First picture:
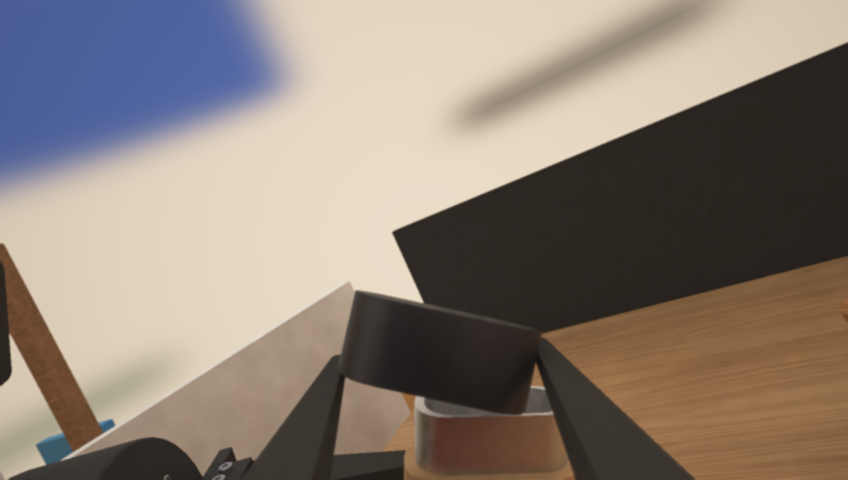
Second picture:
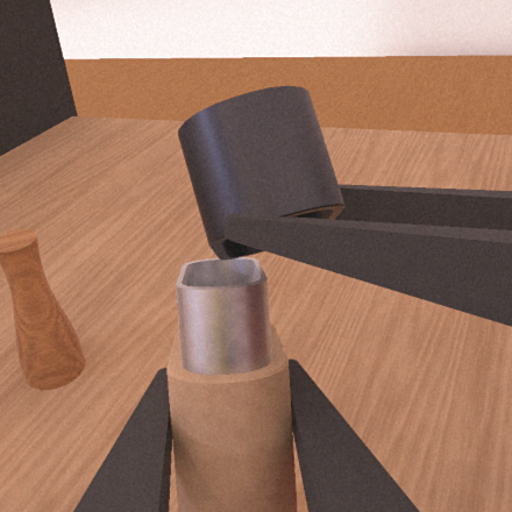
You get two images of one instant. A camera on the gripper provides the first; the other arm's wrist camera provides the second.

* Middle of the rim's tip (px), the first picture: (491, 400)
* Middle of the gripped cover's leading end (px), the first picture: (431, 389)
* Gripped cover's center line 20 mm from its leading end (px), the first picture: (446, 319)
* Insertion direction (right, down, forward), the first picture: [0.00, 0.99, 0.14]
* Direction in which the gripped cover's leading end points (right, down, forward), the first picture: [-0.21, 0.97, -0.08]
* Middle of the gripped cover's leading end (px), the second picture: (274, 237)
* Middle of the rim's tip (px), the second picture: (220, 270)
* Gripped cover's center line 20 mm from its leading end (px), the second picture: (248, 148)
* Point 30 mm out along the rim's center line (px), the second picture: (212, 147)
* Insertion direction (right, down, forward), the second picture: [0.07, 0.99, 0.09]
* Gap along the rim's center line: 9 mm
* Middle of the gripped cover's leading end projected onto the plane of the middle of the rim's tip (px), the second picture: (277, 281)
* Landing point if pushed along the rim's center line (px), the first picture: (431, 420)

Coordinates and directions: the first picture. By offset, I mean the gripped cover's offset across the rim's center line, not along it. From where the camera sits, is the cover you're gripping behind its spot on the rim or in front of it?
In front

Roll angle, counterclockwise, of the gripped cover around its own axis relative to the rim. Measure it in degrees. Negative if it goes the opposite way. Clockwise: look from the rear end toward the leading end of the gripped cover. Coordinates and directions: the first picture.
-2

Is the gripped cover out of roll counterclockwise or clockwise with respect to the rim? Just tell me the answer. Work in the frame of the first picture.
Clockwise

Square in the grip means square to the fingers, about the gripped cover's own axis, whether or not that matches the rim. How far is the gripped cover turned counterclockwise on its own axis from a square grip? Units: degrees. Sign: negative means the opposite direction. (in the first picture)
3

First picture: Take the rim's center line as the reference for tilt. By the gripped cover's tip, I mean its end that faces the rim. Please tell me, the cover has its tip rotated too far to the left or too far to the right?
Too far to the left.

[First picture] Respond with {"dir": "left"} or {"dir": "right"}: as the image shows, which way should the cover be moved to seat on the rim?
{"dir": "right"}

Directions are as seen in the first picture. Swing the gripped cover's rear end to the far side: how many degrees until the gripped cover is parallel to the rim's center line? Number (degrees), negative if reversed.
-13
